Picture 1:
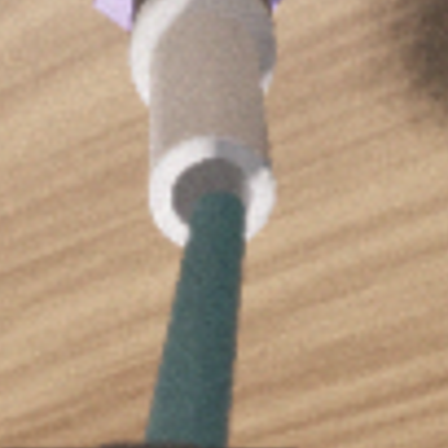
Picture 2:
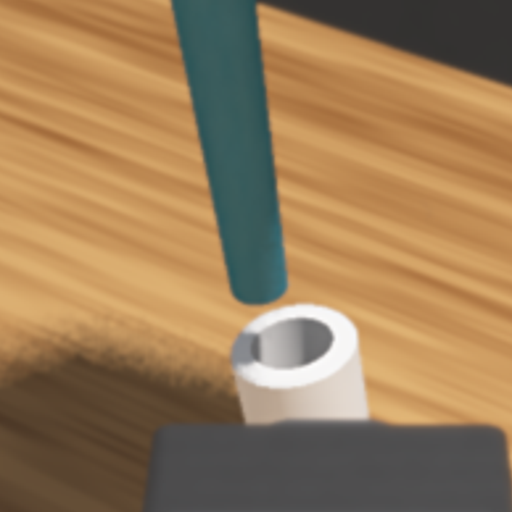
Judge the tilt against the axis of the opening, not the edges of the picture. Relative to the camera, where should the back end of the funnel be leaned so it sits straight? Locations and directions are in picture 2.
Away from the camera

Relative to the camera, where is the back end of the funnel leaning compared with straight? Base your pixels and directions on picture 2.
Toward the camera

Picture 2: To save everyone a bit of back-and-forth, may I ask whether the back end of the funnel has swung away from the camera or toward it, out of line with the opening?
Toward

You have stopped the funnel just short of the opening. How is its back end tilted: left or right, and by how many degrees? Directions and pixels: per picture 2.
Right, 2°

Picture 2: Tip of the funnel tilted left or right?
Left

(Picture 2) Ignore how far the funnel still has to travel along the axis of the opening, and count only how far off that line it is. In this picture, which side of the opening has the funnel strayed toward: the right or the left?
It has strayed toward the left.
